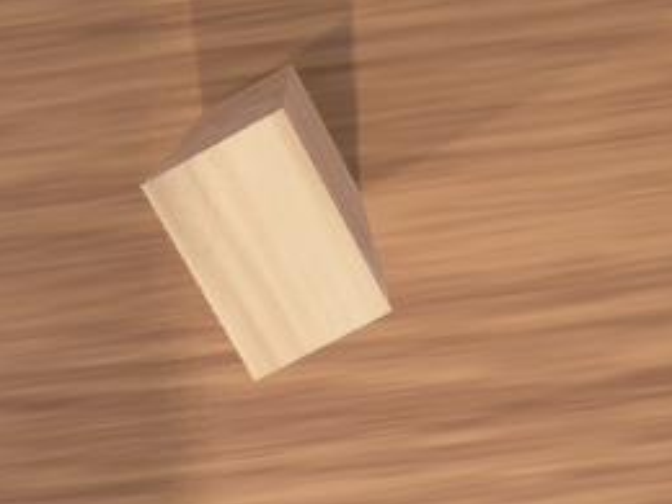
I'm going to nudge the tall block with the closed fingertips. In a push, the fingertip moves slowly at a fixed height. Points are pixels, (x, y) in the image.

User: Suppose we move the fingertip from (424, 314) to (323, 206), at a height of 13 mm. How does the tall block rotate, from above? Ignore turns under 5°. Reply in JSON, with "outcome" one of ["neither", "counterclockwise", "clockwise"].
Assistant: {"outcome": "neither"}
